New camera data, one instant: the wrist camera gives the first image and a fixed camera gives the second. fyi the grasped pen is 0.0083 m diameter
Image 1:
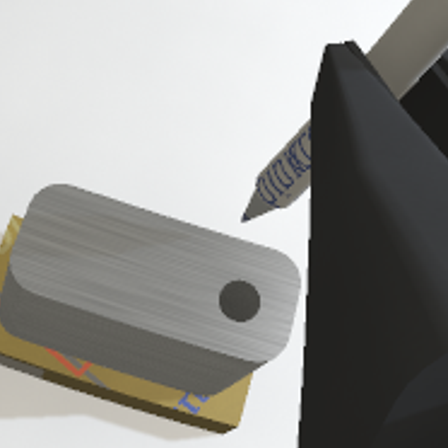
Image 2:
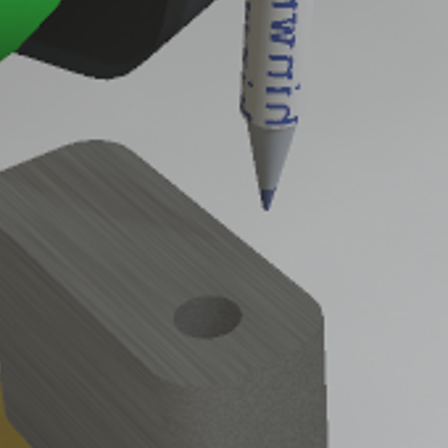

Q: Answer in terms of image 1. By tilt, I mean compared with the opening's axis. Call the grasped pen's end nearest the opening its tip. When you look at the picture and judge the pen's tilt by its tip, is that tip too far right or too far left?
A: The tip is too far left.
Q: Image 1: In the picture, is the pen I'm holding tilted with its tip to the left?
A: Yes
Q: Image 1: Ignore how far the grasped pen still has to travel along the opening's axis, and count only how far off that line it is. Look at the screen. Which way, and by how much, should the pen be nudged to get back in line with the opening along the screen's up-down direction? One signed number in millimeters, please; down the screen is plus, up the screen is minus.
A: +14 mm
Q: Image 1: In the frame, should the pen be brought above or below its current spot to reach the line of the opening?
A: Below
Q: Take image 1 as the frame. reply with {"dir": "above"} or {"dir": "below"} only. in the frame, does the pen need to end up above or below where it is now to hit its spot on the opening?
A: {"dir": "below"}
